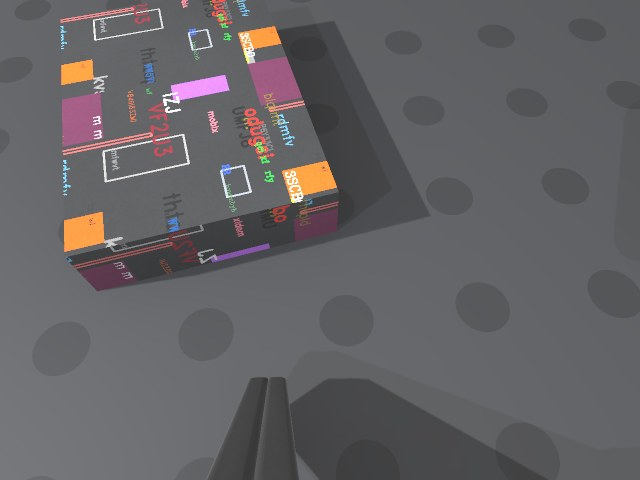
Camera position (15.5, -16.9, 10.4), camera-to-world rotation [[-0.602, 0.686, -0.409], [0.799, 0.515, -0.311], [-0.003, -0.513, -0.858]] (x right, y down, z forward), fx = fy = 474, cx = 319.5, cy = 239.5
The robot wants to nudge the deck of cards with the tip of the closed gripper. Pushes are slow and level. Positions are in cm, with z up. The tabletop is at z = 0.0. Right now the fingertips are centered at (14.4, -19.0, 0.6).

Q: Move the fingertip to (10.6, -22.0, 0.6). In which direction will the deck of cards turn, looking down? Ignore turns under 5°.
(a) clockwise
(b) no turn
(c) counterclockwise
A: c

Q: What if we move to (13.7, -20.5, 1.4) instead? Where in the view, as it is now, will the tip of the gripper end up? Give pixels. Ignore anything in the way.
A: (233, 313)

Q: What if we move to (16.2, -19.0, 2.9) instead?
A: (175, 461)

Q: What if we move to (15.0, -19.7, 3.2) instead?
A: (191, 362)
